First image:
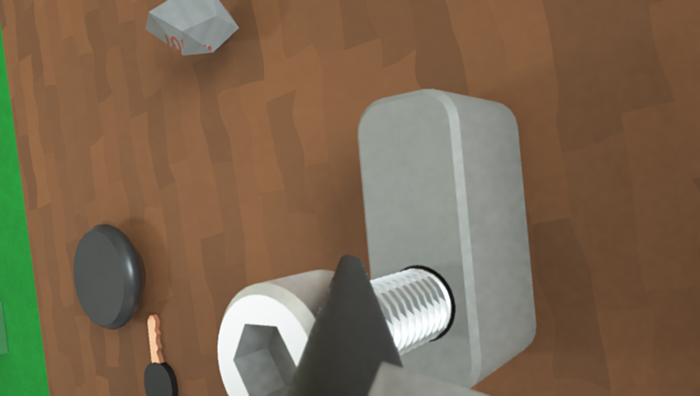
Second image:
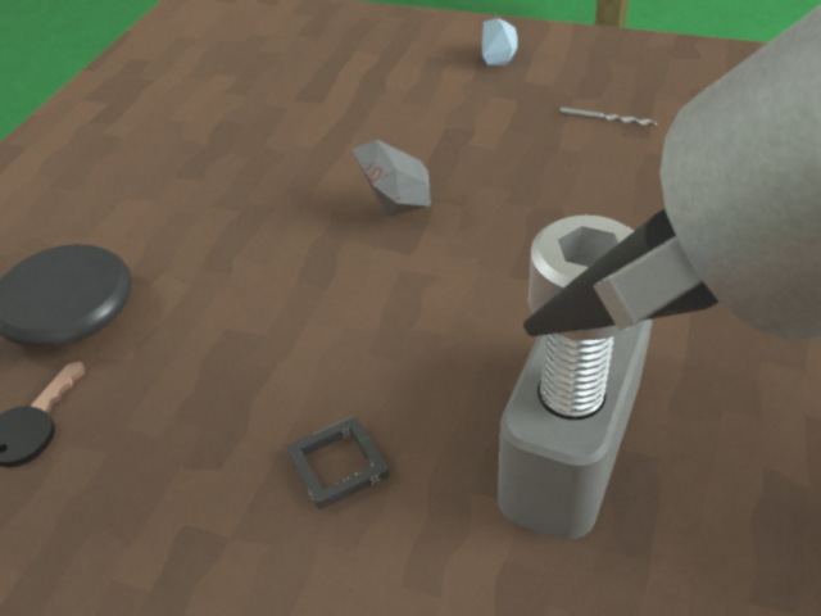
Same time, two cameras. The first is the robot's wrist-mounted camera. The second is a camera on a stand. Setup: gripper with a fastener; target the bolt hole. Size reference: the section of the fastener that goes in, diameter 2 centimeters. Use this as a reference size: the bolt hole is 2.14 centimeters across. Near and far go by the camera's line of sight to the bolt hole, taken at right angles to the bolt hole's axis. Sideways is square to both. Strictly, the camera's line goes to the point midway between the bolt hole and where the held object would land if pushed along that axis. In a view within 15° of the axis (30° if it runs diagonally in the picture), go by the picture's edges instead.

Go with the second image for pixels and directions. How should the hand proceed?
It's lined up and straight, so push it straight in.
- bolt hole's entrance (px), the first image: [420, 303]
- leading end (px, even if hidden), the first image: [420, 303]
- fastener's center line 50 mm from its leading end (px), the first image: [299, 350]
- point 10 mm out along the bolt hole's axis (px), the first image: [401, 310]
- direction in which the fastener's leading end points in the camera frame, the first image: [0.60, -0.05, 0.80]
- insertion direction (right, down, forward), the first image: [0.60, -0.05, 0.80]
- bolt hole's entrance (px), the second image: [571, 393]
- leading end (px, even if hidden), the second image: [572, 393]
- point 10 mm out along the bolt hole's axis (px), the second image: [574, 372]
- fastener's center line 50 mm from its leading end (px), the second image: [586, 275]
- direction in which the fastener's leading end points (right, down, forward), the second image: [0.05, 0.71, 0.70]
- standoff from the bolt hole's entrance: 0.2 mm
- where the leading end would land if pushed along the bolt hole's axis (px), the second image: [572, 393]
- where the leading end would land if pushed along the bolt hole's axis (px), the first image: [421, 303]
